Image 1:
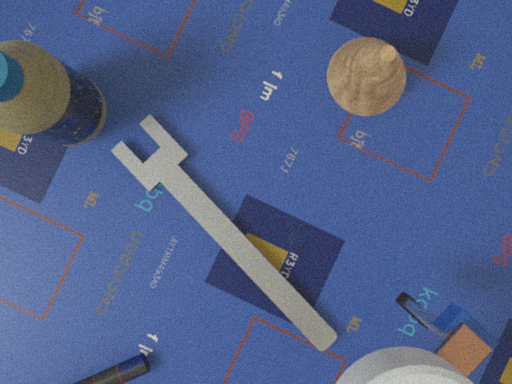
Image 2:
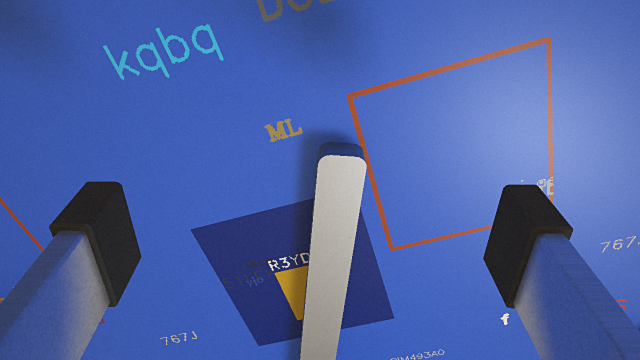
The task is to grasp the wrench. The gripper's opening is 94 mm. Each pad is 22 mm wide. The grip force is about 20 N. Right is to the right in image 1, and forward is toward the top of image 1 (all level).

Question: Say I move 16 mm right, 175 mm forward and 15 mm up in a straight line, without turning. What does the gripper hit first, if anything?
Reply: Nothing
